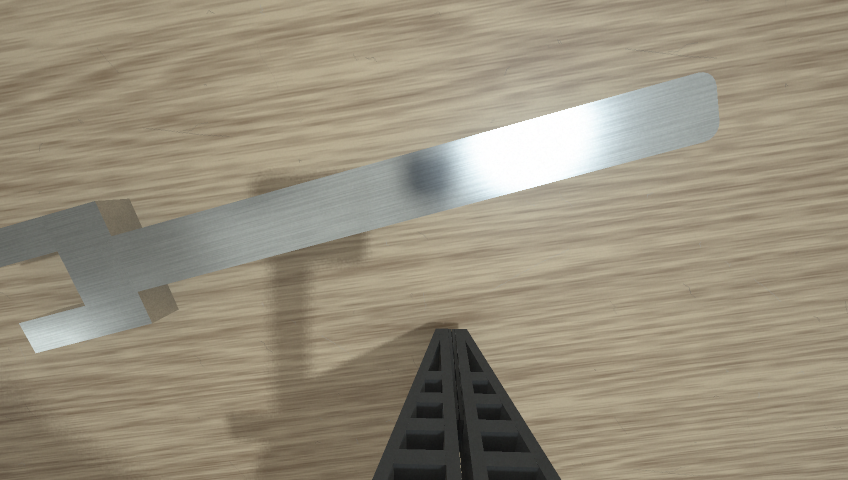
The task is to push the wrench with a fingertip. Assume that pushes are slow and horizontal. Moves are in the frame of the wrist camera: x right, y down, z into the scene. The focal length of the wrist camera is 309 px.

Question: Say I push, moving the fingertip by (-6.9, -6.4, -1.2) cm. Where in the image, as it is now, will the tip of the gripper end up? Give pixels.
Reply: (263, 180)

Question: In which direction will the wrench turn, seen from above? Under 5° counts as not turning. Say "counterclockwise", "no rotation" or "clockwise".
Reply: no rotation

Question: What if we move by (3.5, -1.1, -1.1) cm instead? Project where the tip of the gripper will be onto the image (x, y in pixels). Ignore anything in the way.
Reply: (547, 322)

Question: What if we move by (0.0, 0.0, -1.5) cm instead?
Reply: (454, 358)

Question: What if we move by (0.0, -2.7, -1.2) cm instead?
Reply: (453, 280)
